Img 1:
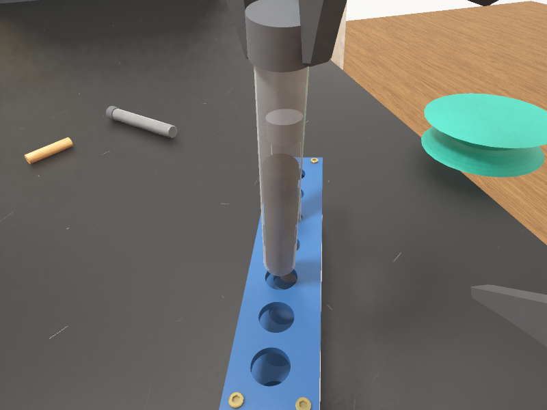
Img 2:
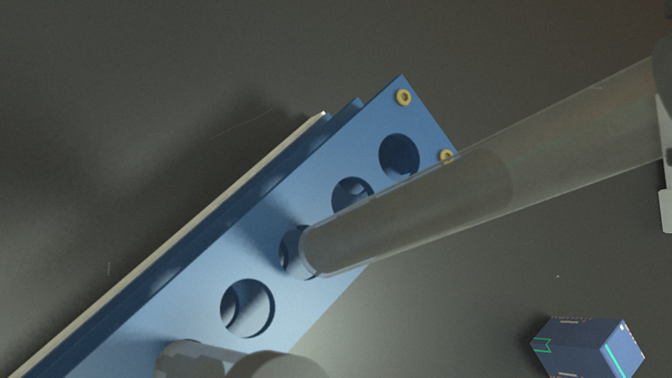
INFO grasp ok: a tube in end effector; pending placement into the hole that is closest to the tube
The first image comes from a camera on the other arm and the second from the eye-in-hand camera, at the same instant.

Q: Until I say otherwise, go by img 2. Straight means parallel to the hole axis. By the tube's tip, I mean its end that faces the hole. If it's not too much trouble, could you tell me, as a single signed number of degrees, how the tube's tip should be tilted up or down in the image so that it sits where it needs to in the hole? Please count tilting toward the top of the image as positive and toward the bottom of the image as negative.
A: +9°
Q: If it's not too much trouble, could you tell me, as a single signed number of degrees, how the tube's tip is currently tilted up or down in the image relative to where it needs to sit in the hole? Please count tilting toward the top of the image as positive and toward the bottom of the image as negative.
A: -9°
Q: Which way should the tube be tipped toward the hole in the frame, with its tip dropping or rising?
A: rising
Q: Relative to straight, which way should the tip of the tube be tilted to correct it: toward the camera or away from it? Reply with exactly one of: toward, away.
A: away
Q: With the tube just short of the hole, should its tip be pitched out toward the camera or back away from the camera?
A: Back away from the camera
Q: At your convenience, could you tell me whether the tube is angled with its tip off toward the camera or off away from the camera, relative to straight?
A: Toward
